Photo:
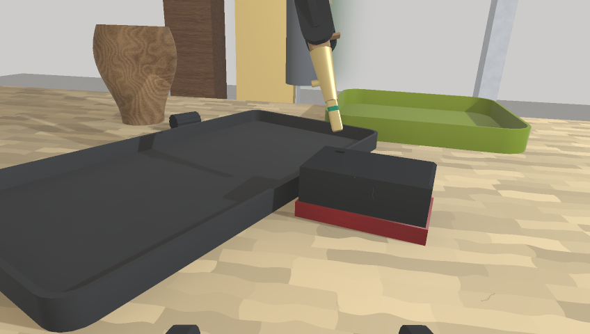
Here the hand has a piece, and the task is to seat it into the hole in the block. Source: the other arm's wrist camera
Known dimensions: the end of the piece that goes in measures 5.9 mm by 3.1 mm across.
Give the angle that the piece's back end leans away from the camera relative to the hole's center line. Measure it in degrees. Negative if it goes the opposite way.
30
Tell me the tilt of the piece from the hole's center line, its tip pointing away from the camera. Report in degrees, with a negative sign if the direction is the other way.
-30
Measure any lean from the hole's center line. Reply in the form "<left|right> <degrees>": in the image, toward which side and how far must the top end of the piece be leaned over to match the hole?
right 16
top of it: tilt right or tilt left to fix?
right
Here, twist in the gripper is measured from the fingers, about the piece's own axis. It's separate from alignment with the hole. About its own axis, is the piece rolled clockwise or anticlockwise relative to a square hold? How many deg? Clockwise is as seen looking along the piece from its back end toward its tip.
Unclear from this view: somewhere between 9 degrees clockwise and 33 degrees anticlockwise. A closer look or another angle would help.
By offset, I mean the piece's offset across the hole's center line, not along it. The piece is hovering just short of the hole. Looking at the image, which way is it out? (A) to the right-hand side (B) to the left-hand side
B
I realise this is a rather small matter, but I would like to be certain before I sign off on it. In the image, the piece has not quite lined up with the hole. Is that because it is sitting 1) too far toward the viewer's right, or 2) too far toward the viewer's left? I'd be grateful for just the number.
2
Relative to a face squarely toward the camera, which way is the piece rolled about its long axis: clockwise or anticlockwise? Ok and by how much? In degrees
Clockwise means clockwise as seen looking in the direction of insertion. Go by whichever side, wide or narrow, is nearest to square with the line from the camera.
Hard to tell from this view: probably between 4 degrees clockwise and 38 degrees anticlockwise. A closer look or another angle would help.
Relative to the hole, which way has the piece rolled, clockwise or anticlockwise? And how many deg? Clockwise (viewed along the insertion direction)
Hard to tell from this view: probably between 13 degrees clockwise and 30 degrees anticlockwise. I'd look again from closer, or from another side.
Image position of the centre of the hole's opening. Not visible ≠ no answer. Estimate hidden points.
(339, 151)
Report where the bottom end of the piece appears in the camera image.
(337, 130)
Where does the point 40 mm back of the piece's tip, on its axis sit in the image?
(323, 62)
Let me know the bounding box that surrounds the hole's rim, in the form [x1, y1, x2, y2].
[333, 150, 345, 153]
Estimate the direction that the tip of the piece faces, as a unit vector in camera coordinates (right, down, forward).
[0.18, 0.97, -0.19]
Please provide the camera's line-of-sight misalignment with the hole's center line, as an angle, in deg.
72 degrees
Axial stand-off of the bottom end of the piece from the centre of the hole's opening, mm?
11.2 mm
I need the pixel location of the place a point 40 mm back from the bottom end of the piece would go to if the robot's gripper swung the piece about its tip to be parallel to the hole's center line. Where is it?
(343, 52)
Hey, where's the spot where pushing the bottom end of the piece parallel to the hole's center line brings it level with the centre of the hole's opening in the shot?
(336, 150)
